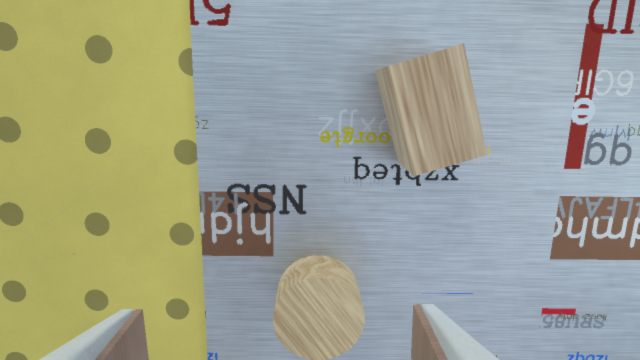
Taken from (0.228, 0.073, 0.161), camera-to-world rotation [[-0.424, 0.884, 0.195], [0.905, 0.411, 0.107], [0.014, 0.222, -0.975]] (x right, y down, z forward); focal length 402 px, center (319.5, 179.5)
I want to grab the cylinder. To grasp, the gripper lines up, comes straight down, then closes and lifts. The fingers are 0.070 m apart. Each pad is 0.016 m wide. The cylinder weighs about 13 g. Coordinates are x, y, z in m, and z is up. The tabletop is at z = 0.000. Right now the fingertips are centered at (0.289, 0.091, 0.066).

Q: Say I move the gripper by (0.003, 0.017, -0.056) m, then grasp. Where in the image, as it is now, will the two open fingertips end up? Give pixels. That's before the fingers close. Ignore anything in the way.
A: (239, 273) and (411, 270)

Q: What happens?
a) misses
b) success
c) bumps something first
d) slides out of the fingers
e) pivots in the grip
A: b
